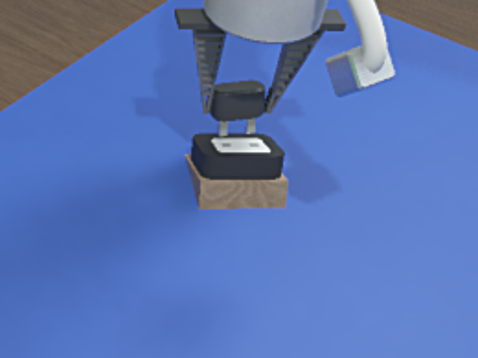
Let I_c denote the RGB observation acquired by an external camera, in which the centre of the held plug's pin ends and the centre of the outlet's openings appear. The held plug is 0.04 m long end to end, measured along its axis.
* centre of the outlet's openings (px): [240, 145]
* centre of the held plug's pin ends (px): [236, 134]
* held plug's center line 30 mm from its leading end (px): [237, 97]
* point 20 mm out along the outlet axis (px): [243, 120]
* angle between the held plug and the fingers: 17°
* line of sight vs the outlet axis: 71°
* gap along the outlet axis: 0.0046 m
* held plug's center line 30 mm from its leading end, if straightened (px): [241, 97]
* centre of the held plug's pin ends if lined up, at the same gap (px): [241, 139]
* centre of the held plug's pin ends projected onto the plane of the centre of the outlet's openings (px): [235, 139]

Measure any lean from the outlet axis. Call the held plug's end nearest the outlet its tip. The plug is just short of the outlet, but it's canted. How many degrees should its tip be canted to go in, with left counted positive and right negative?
+5°

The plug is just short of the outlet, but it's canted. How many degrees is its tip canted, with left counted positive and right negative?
-5°

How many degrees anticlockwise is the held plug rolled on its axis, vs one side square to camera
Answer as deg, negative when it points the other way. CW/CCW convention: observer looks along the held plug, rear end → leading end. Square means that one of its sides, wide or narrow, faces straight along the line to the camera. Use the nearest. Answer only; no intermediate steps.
16

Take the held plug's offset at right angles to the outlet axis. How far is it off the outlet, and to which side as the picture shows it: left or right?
4.1 mm to the left

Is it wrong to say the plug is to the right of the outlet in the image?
Yes

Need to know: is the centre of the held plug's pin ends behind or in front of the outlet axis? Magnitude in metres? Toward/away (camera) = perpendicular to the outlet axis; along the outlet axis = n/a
Hard to tell from this view: somewhere between 0.0070 m behind and 0.0260 m behind. I'd look again from closer, or from another side.

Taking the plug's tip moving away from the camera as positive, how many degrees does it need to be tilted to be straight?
-5°

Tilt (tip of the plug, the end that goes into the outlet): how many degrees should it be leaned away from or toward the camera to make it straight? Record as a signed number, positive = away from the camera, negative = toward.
-5°
